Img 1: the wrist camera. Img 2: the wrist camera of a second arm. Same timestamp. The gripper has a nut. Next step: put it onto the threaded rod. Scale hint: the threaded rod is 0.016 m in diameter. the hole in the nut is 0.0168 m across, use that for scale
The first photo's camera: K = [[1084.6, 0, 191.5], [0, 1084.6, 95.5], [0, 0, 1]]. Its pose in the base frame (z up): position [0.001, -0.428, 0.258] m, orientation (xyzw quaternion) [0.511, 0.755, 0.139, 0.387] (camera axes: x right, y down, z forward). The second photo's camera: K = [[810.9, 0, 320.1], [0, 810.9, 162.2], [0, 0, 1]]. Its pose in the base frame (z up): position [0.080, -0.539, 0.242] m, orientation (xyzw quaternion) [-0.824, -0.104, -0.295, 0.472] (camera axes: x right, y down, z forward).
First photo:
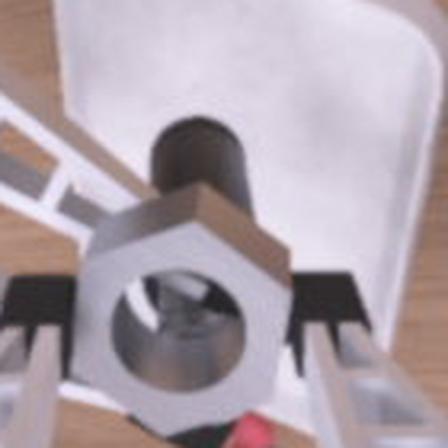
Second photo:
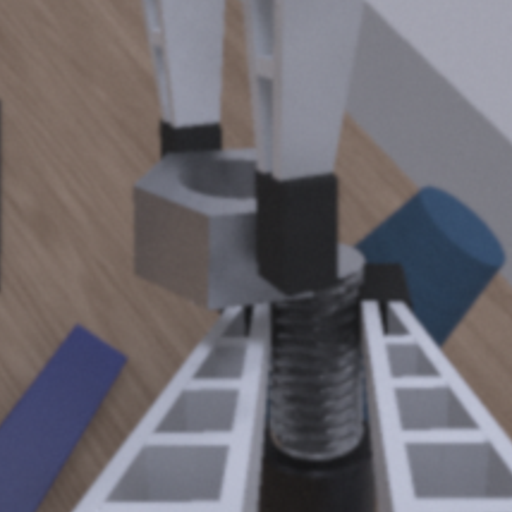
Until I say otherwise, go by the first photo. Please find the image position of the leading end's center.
(187, 283)

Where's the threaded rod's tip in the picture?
(209, 377)

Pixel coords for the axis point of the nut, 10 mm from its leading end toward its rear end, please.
(180, 318)

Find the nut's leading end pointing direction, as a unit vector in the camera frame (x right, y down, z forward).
[0.08, -0.28, 0.96]

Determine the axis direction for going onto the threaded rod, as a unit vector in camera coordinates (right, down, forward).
[-0.01, -0.26, 0.97]

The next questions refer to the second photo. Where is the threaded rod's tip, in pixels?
(316, 256)

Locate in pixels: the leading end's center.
(235, 264)

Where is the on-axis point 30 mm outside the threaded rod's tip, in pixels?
(316, 71)

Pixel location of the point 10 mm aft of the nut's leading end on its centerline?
(237, 201)

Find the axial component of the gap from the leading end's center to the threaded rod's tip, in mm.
2.9 mm

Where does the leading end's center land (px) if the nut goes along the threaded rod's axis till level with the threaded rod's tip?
(235, 282)

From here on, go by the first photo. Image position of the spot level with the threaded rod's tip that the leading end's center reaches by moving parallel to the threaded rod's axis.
(186, 274)

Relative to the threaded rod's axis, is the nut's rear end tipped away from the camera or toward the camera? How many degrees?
Away, 1 degree

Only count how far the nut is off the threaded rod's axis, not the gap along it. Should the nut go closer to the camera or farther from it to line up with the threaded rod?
Farther

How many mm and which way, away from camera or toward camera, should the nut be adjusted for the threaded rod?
15.8 mm away from the camera.

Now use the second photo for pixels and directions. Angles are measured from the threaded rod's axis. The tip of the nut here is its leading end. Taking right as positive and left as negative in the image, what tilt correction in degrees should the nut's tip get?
3°
